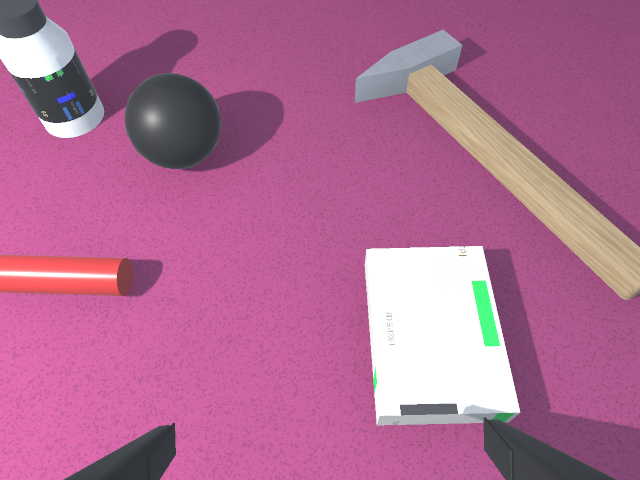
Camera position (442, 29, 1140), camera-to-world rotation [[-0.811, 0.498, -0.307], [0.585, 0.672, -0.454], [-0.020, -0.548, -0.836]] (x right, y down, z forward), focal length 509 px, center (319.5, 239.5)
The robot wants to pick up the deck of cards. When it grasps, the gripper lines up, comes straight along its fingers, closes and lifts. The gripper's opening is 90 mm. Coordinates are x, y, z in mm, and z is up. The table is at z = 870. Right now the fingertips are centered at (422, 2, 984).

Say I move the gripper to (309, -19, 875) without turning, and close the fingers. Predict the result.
A finger hits the deck of cards on the way in.
